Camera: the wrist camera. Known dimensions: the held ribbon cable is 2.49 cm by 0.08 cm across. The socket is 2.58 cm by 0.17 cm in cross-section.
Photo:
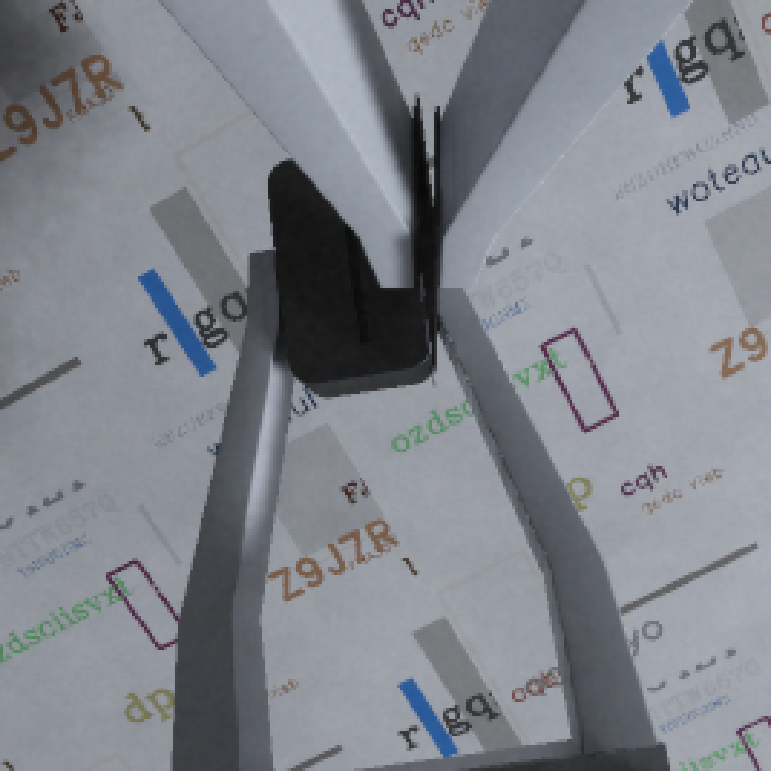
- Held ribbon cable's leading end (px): [427, 329]
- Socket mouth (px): [356, 282]
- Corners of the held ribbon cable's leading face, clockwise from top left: [418, 275], [422, 275], [436, 386], [432, 386]
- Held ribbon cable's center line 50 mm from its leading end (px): [427, 206]
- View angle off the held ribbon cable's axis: 21°
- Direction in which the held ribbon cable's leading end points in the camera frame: [0.00, 0.28, 0.96]
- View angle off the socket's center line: 20°
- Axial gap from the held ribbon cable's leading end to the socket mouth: 1 mm
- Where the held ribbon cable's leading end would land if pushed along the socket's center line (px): [427, 331]
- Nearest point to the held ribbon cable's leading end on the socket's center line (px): [355, 280]
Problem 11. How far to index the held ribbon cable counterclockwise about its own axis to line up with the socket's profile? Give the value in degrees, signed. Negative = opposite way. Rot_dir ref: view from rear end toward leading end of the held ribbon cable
2
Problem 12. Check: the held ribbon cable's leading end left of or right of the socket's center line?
Right
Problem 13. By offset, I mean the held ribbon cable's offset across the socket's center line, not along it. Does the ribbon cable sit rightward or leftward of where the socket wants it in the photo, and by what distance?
Rightward, 11 mm
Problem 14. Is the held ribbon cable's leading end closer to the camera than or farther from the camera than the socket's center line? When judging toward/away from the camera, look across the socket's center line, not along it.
Closer
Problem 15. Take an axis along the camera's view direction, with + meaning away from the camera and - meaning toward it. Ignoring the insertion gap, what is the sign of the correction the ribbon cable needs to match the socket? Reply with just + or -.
+
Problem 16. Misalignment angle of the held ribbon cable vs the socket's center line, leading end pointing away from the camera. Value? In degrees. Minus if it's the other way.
-4
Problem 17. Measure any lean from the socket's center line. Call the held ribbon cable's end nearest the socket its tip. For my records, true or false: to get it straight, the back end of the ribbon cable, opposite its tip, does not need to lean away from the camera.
True
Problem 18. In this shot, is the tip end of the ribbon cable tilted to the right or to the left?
It's tilted to the left.
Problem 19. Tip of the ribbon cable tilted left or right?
Left
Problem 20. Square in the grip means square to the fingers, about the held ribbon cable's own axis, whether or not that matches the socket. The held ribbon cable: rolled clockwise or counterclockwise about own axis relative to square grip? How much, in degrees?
Counterclockwise, 7°
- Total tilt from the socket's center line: 7°
